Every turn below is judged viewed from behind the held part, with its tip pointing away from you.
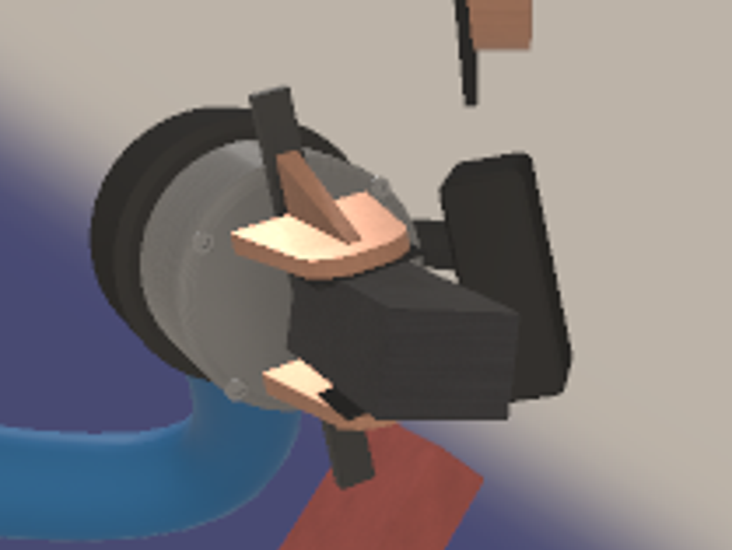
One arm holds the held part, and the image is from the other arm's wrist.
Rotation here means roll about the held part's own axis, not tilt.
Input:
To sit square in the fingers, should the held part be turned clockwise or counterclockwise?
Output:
clockwise
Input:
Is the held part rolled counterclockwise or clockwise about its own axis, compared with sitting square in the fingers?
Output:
counterclockwise
